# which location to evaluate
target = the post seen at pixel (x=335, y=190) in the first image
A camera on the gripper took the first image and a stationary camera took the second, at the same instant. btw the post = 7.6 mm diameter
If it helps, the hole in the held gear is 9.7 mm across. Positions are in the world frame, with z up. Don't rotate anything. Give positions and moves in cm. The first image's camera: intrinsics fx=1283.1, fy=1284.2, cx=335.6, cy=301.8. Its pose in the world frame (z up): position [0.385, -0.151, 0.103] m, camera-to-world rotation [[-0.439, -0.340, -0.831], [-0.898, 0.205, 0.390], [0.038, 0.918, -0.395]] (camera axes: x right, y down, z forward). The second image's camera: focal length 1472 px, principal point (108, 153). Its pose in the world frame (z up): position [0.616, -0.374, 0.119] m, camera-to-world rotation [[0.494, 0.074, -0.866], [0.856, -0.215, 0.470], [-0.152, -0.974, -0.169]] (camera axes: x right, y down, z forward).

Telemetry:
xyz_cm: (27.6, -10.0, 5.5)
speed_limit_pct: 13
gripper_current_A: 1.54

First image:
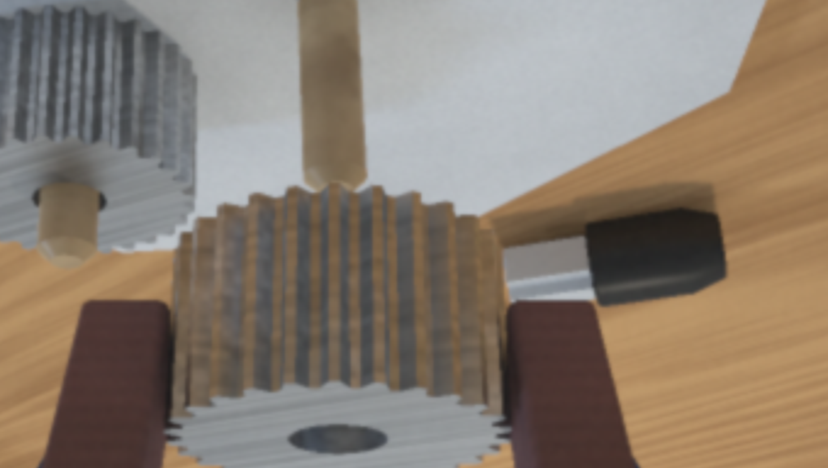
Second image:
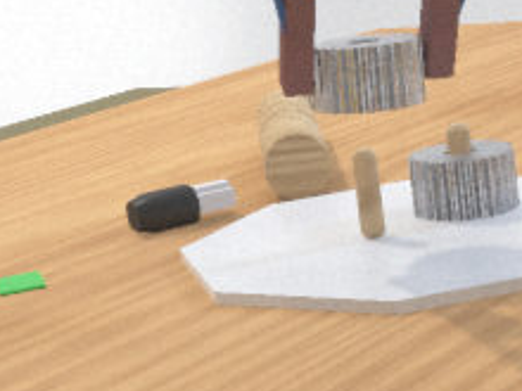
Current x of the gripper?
27.6
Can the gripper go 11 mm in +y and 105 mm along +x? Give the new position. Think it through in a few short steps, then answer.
Now at (27.6, -10.0, 5.5)
Move by (10.5, 1.1, 0.0)
x: 27.6 + 10.5 = 38.1
y: -10.0 + 1.1 = -8.9
z: 5.5 + 0.0 = 5.5
Answer: (38.1, -8.9, 5.5)
